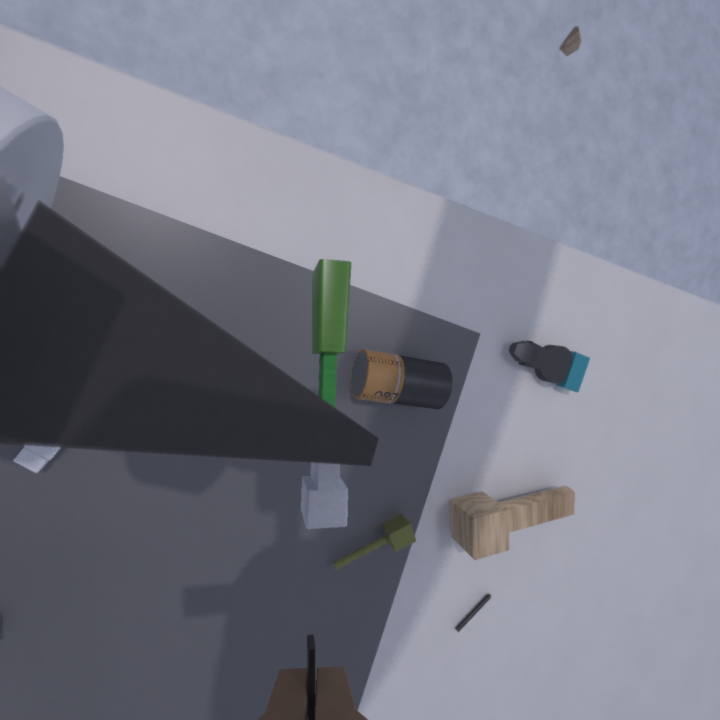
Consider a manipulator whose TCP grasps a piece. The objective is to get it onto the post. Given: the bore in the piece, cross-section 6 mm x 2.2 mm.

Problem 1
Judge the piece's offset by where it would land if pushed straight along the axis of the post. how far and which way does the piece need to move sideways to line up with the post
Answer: 3.0 mm left

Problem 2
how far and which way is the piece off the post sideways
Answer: 3.0 mm right

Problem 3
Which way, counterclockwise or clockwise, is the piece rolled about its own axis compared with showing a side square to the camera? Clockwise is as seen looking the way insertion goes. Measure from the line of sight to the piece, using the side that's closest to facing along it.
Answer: Counterclockwise

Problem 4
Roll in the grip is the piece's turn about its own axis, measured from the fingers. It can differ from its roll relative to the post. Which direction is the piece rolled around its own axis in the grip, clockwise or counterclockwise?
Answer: Clockwise

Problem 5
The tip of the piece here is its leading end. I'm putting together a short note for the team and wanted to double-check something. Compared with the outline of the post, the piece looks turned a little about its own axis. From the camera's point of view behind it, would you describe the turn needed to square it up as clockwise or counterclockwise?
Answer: Clockwise

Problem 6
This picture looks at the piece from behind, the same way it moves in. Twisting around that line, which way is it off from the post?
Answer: Counterclockwise.

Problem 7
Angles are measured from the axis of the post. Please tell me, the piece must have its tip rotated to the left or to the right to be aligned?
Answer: To the right.

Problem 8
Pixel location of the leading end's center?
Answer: (322, 518)

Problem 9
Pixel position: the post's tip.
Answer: (311, 641)

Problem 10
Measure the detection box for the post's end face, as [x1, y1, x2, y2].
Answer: [306, 634, 315, 649]

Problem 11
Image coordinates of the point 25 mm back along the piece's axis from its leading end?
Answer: (326, 414)

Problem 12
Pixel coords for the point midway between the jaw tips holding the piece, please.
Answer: (342, 443)

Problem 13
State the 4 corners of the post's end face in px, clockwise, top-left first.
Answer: (306, 635), (313, 634), (315, 649), (308, 649)

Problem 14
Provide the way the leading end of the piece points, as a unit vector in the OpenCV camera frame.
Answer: [-0.03, 1.00, -0.04]

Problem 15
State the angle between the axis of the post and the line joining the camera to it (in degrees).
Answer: 58

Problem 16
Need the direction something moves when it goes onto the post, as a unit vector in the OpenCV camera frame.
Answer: [0.01, 1.00, -0.03]

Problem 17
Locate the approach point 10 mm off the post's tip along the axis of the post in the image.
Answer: (310, 599)

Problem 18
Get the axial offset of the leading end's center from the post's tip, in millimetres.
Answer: 28.8

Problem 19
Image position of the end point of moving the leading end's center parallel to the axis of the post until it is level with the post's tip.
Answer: (323, 639)

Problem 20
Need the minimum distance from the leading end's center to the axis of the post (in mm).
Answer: 3.0
